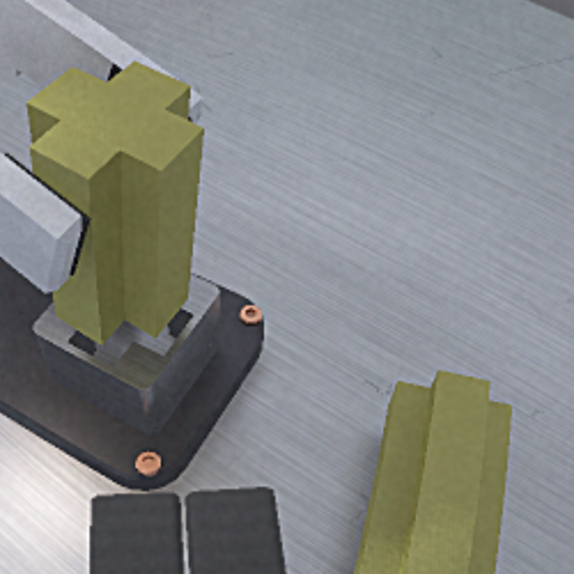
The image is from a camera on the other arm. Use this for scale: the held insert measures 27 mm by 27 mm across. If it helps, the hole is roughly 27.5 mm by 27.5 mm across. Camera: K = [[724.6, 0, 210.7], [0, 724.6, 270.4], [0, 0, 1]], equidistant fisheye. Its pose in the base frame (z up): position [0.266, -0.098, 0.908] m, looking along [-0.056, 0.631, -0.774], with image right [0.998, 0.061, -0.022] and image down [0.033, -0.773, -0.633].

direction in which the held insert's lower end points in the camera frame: [-0.08, 0.60, 0.80]
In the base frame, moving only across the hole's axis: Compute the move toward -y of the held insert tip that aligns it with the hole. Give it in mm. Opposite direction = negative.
-1
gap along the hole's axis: 9 mm
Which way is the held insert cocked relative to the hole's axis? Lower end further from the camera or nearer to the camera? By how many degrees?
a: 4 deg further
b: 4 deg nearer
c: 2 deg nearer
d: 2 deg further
a
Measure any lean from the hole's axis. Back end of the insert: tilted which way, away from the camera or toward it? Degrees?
Toward the camera, 4°
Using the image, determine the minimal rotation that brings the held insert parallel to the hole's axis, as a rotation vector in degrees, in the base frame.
[-2, -6, 0]
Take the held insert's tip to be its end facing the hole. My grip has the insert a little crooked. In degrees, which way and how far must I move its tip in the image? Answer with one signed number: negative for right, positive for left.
-5°
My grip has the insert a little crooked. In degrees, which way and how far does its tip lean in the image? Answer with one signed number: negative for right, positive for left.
5°
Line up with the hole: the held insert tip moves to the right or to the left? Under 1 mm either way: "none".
none
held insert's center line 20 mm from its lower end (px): (116, 224)
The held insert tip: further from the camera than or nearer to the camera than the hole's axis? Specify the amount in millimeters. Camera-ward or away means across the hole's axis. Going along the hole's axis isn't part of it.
1 mm nearer
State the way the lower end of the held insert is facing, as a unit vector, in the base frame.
[-0.10, 0.04, -0.99]
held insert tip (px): (118, 286)
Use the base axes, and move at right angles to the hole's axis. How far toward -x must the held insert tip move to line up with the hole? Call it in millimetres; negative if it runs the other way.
0
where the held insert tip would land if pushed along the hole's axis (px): (123, 311)
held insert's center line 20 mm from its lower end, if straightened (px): (106, 220)
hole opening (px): (126, 308)
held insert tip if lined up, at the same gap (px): (121, 283)
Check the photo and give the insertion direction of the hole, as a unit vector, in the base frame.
[0.00, 0.00, -1.00]
